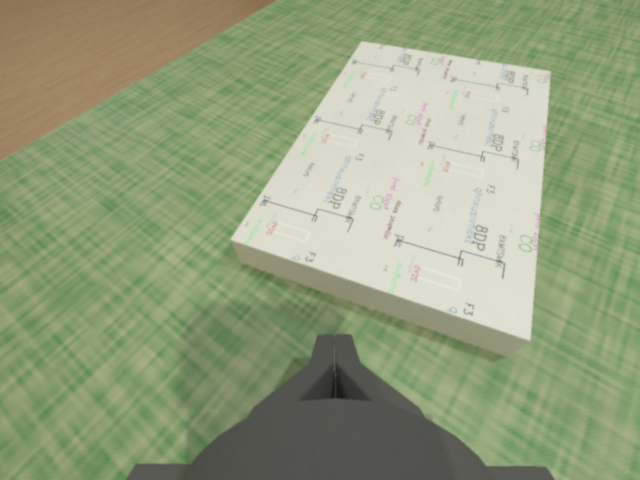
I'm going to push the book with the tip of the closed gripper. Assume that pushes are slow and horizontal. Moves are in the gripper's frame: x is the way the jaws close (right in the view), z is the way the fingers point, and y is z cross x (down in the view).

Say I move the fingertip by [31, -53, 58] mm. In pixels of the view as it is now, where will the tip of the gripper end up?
[390, 208]

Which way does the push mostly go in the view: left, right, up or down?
up

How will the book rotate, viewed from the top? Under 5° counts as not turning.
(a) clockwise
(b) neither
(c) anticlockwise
b

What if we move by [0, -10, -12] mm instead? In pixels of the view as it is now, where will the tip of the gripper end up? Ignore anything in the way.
[334, 351]

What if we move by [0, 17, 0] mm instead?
[335, 391]

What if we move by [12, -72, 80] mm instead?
[351, 170]

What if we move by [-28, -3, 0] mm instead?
[266, 351]
